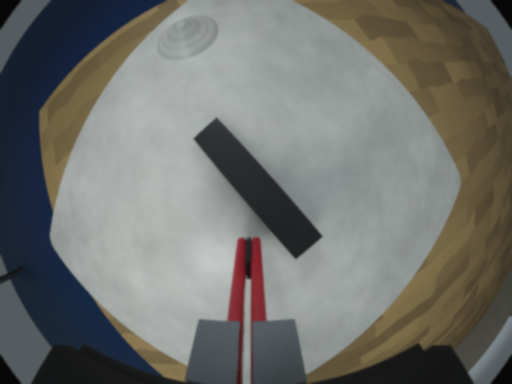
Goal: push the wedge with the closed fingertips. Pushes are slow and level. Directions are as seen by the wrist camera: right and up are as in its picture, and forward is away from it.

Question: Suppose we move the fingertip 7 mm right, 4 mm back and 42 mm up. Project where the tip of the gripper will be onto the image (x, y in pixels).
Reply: [258, 186]

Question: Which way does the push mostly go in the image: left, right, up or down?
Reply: up

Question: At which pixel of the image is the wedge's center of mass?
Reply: [267, 199]

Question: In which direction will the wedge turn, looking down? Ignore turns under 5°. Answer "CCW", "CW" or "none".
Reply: CW

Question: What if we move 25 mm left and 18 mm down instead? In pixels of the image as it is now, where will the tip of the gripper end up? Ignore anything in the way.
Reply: [215, 267]

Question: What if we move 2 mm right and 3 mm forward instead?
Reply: [251, 244]
